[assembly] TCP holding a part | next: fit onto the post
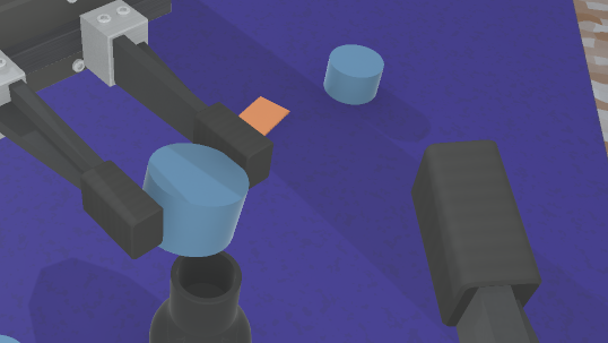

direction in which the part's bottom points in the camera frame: [-0.21, 0.79, 0.57]

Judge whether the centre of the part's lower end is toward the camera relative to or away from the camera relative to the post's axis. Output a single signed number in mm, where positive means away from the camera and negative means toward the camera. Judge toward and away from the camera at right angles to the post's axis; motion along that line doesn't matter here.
0
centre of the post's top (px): [206, 273]
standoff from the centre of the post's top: 24 mm
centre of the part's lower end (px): [185, 223]
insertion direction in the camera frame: [-0.04, 0.70, 0.71]

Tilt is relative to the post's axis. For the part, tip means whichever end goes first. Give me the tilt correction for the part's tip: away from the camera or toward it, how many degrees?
Away from the camera, 10°

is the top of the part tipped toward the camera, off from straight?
no
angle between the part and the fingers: 90°

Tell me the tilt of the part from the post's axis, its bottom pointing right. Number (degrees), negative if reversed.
-9

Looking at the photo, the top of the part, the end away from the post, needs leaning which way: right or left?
left
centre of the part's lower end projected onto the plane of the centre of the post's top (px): [182, 271]
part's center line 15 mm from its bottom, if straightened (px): [187, 188]
